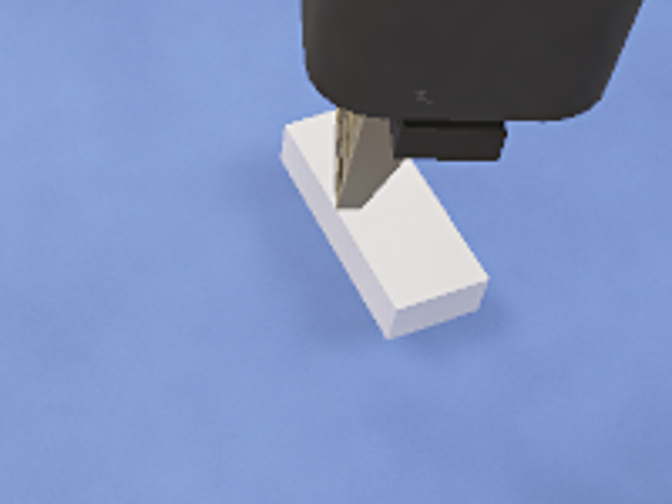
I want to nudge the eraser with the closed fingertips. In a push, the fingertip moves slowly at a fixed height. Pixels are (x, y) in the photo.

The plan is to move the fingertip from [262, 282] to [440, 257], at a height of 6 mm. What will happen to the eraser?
It slides, and turns counterclockwise by about 40° (seen from above).
